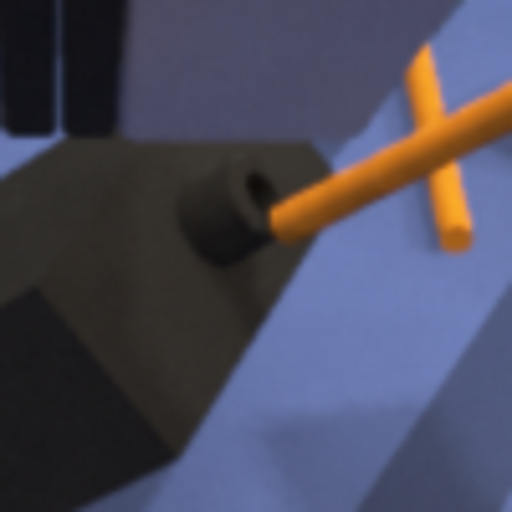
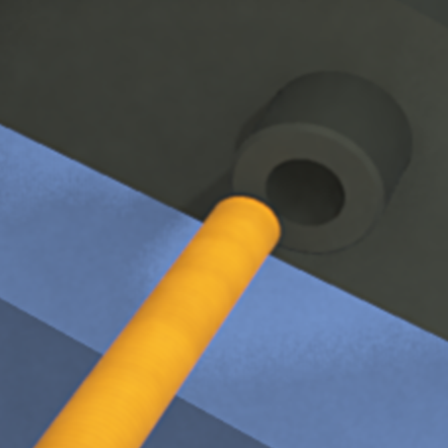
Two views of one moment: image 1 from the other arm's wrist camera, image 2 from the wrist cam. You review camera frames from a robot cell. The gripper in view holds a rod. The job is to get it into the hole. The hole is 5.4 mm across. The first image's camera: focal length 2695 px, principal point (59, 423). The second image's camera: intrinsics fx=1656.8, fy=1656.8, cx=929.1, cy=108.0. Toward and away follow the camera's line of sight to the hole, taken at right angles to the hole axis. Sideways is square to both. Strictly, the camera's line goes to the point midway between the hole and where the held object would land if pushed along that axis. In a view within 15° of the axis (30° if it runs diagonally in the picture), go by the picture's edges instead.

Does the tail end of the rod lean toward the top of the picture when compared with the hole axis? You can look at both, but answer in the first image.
No
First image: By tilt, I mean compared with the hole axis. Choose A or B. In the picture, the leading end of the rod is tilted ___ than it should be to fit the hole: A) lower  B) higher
B
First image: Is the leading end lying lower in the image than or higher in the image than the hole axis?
Lower
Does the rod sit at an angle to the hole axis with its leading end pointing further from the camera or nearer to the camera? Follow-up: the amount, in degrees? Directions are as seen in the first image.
Further, 1 deg
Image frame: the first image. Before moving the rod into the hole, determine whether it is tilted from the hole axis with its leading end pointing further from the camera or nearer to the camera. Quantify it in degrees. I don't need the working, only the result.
Further, 1 deg
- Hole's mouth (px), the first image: (262, 194)
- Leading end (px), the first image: (284, 226)
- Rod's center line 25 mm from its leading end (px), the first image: (459, 135)
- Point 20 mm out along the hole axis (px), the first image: (398, 115)
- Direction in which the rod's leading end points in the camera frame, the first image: [-0.68, 0.34, 0.65]
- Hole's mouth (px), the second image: (305, 192)
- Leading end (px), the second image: (245, 226)
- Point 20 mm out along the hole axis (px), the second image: (204, 362)
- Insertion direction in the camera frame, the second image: [-0.04, -0.45, 0.89]
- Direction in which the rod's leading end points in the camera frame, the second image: [0.00, -0.45, 0.89]
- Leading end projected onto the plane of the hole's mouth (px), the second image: (251, 217)
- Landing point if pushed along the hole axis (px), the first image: (276, 230)
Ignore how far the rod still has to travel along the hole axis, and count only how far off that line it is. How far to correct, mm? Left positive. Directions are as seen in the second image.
-2.2 mm
